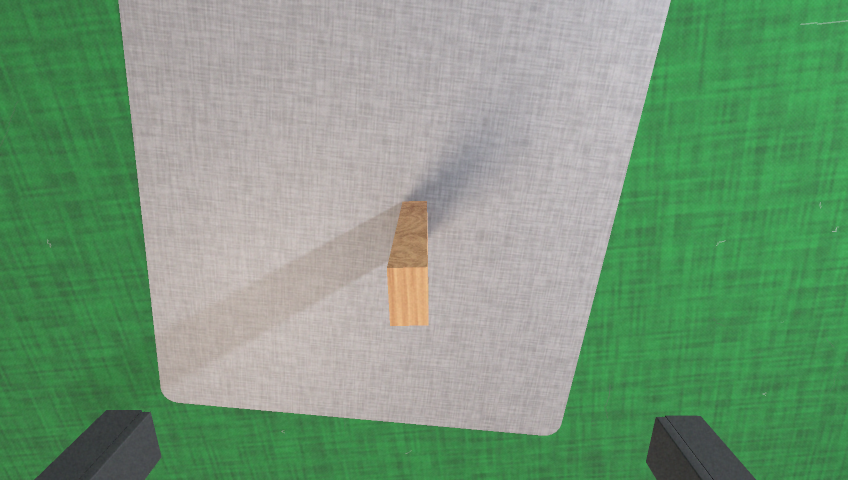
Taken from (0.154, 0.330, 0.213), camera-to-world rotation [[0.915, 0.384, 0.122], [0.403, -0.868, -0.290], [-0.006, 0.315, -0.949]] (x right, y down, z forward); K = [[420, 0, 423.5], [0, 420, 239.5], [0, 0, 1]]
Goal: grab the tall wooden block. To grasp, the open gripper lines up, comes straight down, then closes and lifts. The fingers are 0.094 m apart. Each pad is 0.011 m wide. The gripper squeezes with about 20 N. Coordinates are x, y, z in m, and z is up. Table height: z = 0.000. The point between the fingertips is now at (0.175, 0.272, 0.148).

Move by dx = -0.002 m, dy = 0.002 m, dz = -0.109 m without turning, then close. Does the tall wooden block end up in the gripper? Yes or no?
Yes
